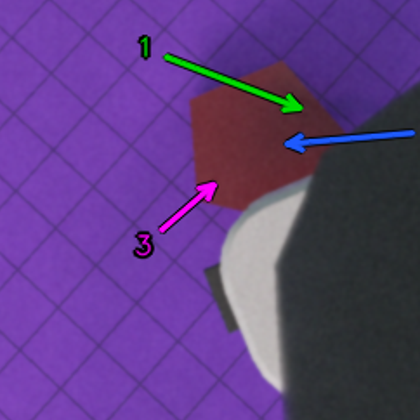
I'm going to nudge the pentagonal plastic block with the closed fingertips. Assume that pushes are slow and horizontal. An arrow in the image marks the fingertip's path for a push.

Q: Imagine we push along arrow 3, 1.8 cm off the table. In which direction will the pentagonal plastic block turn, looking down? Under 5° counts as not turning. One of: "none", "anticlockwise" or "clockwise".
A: none
